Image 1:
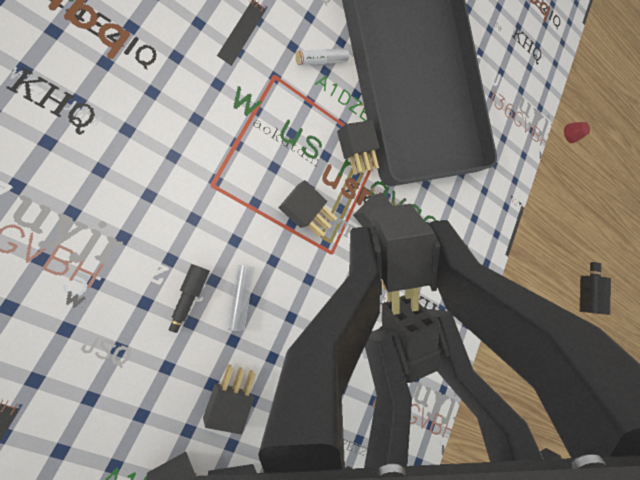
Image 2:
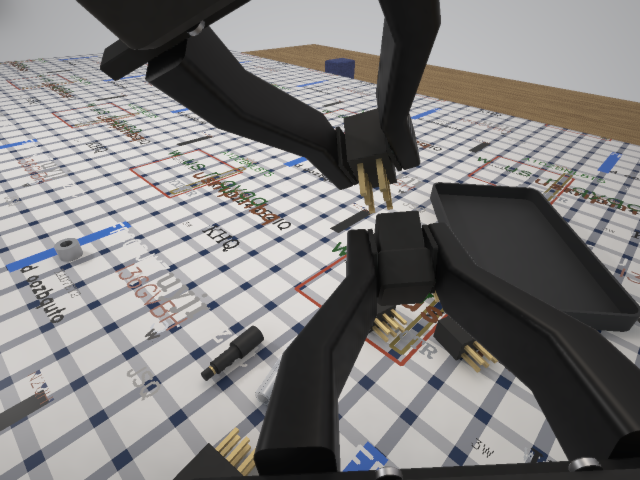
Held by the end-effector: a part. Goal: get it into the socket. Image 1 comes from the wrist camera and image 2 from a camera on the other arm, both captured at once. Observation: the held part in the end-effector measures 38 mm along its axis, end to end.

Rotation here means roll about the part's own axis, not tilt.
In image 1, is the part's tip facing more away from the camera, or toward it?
Away
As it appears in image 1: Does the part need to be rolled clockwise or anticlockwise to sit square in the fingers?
Clockwise
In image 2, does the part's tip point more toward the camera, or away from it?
Toward
